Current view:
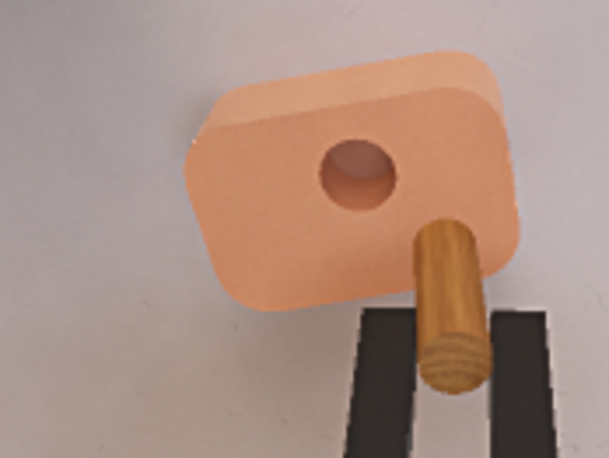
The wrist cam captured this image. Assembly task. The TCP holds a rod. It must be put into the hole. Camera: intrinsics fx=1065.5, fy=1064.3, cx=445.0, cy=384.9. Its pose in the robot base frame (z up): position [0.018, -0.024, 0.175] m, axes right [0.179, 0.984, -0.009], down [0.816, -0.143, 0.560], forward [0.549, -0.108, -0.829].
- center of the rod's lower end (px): (444, 247)
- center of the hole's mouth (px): (358, 176)
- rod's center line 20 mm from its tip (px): (450, 311)
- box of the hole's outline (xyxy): [319, 139, 396, 211]
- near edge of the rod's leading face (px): (448, 218)
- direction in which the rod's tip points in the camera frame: [-0.04, -0.58, 0.82]
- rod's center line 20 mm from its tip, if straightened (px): (443, 308)
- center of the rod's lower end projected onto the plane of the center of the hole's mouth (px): (444, 246)
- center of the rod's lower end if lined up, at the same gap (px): (357, 177)
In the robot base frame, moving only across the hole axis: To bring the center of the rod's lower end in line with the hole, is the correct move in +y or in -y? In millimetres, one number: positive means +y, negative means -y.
-11
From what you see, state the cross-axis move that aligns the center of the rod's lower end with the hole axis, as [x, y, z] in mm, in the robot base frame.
[-14.4, -11.2, 0.0]
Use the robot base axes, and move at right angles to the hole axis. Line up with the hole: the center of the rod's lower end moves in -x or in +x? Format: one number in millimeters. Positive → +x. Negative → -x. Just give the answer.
-14
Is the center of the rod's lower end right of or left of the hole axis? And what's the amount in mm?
15 mm right
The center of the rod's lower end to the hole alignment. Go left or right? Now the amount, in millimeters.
15 mm left
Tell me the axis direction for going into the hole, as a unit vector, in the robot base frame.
[0.00, 0.00, -1.00]
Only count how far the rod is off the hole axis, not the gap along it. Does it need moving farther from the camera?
No.
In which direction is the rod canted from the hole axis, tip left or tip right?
left
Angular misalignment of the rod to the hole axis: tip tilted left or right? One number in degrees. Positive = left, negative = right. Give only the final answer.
3.2
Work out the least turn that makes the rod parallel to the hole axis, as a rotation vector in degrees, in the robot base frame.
[3, -2, 0]
